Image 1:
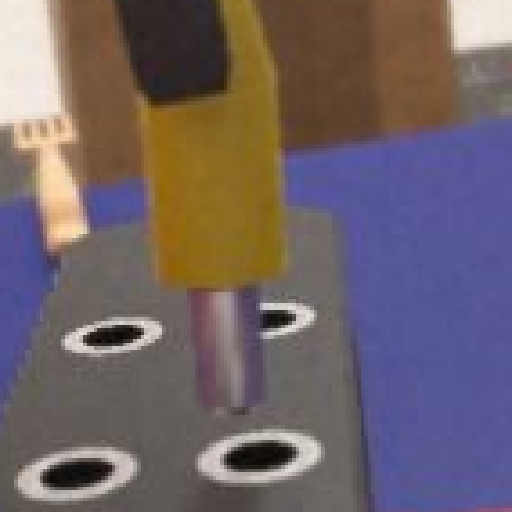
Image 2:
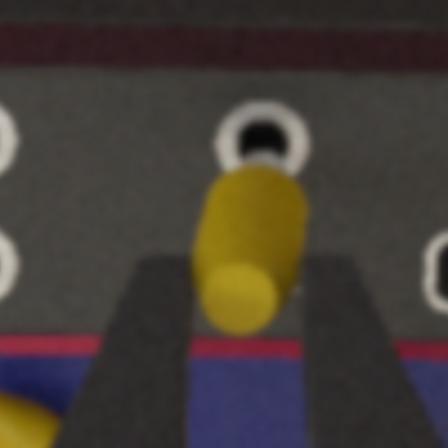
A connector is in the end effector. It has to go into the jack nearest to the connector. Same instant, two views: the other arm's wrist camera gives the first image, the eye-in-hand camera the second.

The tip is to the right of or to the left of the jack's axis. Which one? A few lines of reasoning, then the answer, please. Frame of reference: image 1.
Tip at (232, 408), jack at (259, 456)
Gap along the axis ≈ 4.5 mm
Pushed straight in, it lands at (239, 459)
Its miss has a component of 20.7 px to the left
Scale that way ≈ 12.59 px/mm
Offset = 20.7 / 12.59 = 1.6 mm
=> Left
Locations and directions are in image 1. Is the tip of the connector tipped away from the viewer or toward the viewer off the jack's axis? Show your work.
If it were straight, the connector would be seen about 68° from end-on
It's seen about 72° from end-on
Its tail end leans 72 - 68 = 4° away from the viewer, so its tip points toward the viewer
=> Toward
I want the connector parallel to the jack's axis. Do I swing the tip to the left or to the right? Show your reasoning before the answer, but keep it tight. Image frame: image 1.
Tip at (232, 408)
20 mm back along its center line: (212, 156)
If it were straight, that would be at (200, 162)
The difference has a component of 12.1 px to the right
At about 13.31 px/mm, that's 12.1 / 13.31 = 0.9 mm
Its tail end leans asin(0.9 / 20) = 3° that way, so its tip points to the left
=> Right
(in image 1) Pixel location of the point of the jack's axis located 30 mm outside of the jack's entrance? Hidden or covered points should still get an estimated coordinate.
(213, 86)
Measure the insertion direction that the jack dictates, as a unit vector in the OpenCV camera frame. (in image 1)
[0.13, 0.93, 0.34]
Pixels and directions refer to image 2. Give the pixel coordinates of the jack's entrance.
(262, 144)
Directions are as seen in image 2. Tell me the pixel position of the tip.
(263, 173)
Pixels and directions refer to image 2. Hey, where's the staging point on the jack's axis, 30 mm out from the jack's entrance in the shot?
(265, 261)
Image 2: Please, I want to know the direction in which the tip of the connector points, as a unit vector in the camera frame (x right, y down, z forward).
[0.07, -0.18, 0.98]
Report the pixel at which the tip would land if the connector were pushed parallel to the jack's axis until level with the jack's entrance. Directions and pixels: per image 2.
(263, 158)
